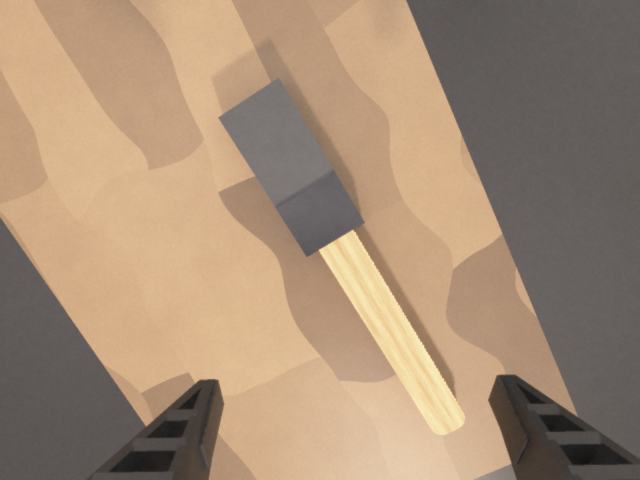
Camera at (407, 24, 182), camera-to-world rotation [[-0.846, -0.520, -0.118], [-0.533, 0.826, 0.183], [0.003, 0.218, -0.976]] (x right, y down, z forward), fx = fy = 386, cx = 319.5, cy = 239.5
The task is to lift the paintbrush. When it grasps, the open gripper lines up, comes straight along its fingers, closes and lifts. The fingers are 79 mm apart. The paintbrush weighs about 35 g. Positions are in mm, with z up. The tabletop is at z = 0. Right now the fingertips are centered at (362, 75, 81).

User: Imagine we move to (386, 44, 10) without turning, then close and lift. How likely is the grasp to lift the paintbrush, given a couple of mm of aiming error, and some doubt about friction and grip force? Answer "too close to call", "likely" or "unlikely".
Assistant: too close to call
